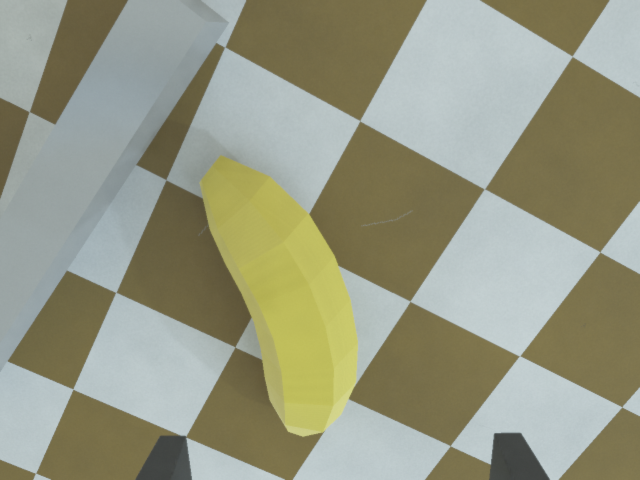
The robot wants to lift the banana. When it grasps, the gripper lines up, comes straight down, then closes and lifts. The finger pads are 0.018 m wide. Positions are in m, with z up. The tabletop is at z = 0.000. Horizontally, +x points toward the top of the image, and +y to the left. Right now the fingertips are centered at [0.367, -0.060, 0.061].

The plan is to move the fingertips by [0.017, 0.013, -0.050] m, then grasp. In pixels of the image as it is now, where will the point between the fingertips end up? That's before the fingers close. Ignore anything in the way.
[296, 308]

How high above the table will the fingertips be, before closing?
0.011 m

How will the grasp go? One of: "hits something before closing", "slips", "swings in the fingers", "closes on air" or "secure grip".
secure grip

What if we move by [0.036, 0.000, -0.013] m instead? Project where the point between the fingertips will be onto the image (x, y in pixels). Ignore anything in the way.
[340, 310]

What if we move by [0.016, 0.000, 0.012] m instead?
[341, 444]

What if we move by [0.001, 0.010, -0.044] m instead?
[307, 362]

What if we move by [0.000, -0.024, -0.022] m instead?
[423, 408]

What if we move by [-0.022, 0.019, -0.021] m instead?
[275, 468]

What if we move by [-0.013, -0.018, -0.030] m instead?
[396, 426]

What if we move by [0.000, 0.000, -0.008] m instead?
[339, 442]
